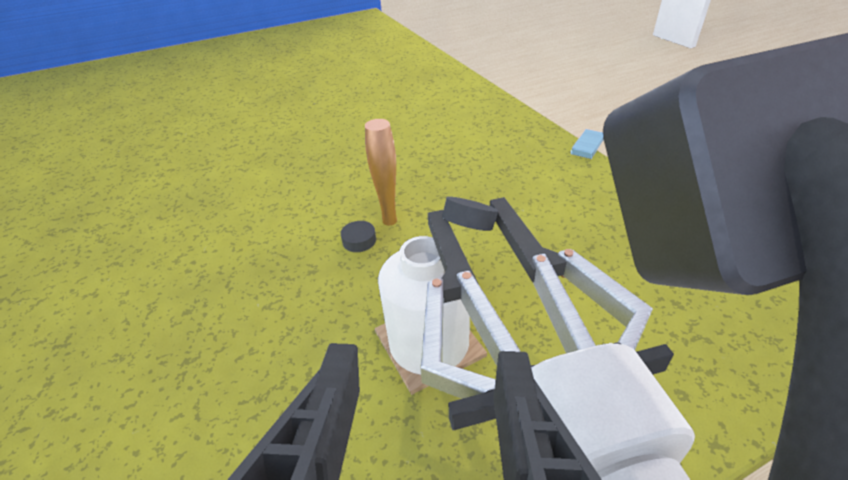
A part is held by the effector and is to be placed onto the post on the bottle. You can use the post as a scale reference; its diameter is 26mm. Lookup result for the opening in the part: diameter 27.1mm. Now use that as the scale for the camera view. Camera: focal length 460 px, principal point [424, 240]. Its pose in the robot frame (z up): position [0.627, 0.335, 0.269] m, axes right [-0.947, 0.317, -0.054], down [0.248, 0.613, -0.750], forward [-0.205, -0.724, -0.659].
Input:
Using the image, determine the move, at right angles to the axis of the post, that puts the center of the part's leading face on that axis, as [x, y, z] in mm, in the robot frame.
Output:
[28.3, 1.3, 0.0]

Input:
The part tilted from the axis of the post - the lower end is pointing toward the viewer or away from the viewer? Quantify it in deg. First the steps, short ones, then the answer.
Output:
If it were straight, the part would be seen about 51° from end-on
It's seen about 80° from end-on
Its top leans 80 - 51 = 29° away from the viewer, so its lower end points toward the viewer
So: 29 degrees toward

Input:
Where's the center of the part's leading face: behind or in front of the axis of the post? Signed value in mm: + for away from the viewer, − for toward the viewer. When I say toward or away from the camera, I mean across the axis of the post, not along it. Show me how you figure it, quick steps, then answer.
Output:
Lower end at [467, 222], post at [422, 250]
Gap along the axis ≈ 10.8 mm
Pushed straight on, it lands at [466, 237]
Its miss has a component of 12.1 px away from the viewer
Scale that way ≈ 1.14 px/mm
Offset = 12.1 / 1.14 = 10.6 mm
So: 10.6

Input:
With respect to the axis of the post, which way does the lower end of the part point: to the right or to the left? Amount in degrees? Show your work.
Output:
Lower end at [467, 222]
10 mm back along its center line: [471, 206]
If it were straight, that would be at [467, 209]
The difference has a component of 4.9 px to the right
At about 1.77 px/mm, that's 4.9 / 1.77 = 2.8 mm
Its top leans asin(2.8 / 10) = 16° that way, so its lower end points to the left
So: 16 degrees left

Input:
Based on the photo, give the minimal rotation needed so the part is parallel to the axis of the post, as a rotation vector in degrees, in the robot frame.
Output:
[-21, 25, 0]

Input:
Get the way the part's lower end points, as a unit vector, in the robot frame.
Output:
[0.41, 0.34, -0.85]

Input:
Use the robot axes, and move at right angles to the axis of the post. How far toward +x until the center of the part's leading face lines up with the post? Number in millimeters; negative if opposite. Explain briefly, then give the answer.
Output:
Move to the right ≈ -26.3 mm, along [-0.94, 0.33, 0.00]
Move away from the viewer ≈ -10.6 mm, along [-0.33, -0.94, 0.00]
x: -26.3 × -0.94 + -10.6 × -0.33 = 28.2 mm
So: 28.2

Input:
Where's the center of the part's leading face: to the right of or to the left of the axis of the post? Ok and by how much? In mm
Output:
26.3 mm right

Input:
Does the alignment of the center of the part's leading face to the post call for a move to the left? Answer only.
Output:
yes

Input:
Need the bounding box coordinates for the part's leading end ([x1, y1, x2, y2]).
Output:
[441, 215, 492, 231]

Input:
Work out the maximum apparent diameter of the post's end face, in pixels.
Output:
43

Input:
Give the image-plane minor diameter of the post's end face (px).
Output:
29

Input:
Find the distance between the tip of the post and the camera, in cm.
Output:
26.5 cm
